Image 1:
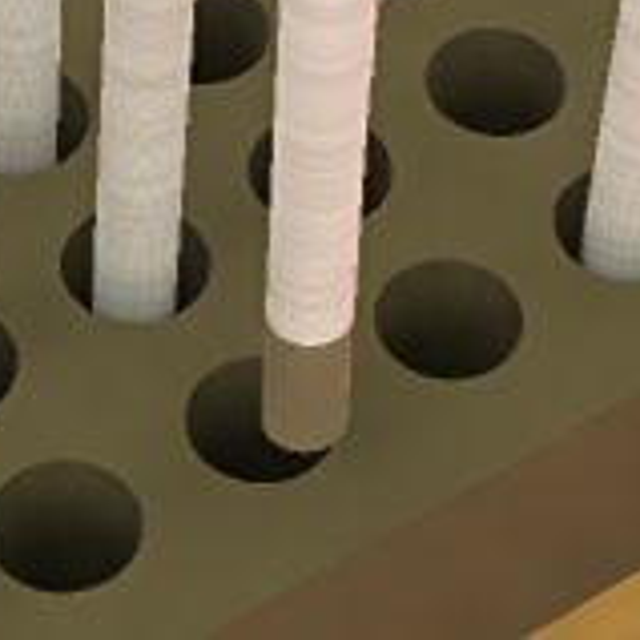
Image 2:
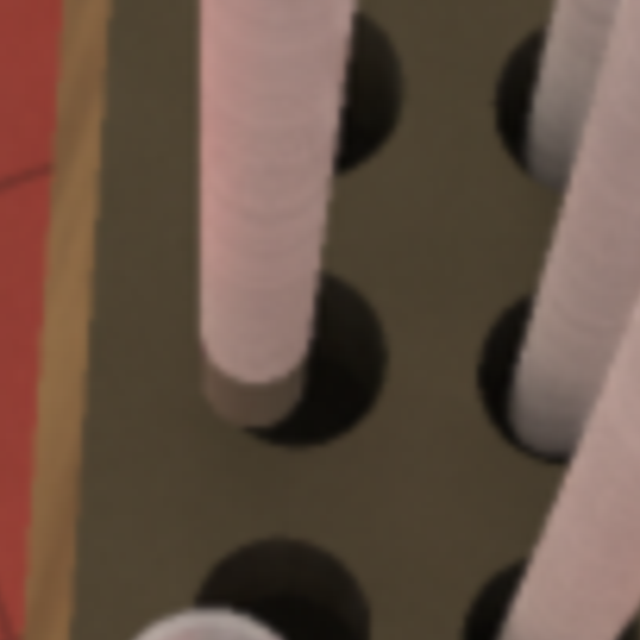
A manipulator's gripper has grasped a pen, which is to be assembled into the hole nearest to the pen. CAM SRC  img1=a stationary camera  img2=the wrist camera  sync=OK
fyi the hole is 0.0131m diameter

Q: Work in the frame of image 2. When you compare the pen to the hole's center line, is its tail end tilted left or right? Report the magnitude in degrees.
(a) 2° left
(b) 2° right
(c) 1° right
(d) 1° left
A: b
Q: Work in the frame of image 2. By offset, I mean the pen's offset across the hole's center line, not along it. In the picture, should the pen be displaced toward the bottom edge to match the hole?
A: No
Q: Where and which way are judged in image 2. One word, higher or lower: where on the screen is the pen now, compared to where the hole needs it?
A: lower
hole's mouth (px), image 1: (261, 419)
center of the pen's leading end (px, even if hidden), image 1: (303, 424)
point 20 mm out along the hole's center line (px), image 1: (274, 271)
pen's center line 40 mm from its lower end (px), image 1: (321, 105)
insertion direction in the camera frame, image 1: [-0.10, 0.74, 0.66]
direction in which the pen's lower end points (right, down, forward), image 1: [-0.08, 0.76, 0.65]
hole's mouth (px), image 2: (297, 357)
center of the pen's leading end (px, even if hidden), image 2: (252, 380)
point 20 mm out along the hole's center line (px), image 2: (295, 286)
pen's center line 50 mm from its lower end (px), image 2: (265, 174)
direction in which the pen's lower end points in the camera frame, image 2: [-0.05, 0.02, 1.00]
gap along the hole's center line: 1 mm
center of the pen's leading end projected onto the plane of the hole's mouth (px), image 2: (253, 384)
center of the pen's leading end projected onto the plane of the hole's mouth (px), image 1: (302, 433)
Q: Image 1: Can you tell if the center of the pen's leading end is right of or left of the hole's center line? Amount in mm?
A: right, 4 mm
